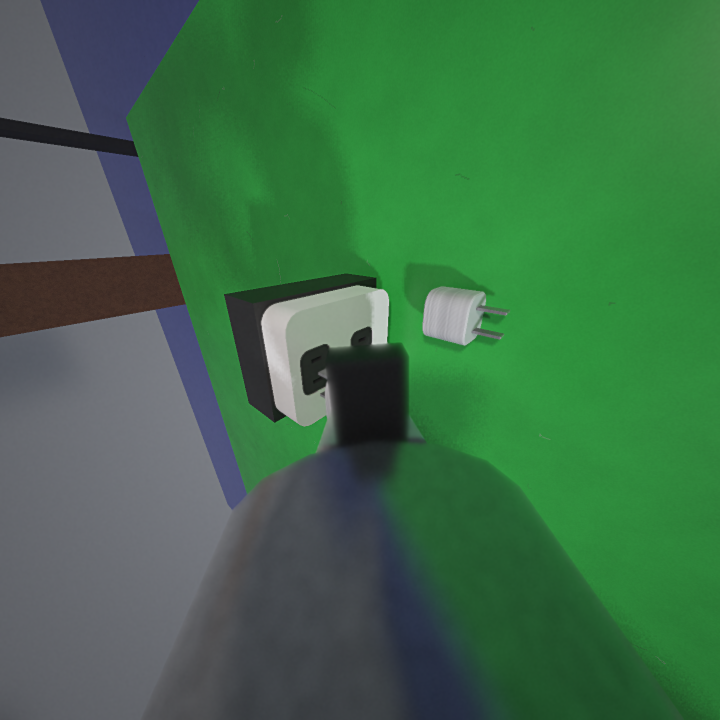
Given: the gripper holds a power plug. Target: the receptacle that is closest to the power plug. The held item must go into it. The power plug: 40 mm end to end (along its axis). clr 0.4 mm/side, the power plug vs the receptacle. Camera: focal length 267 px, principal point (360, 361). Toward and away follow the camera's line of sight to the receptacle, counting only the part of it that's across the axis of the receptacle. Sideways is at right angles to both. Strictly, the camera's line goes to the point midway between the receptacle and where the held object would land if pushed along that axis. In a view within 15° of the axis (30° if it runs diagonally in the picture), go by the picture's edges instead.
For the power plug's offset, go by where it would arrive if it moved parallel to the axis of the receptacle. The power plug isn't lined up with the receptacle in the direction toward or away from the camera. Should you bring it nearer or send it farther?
Farther
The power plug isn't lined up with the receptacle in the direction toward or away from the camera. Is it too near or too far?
Too near
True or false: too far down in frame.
True
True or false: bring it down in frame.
False
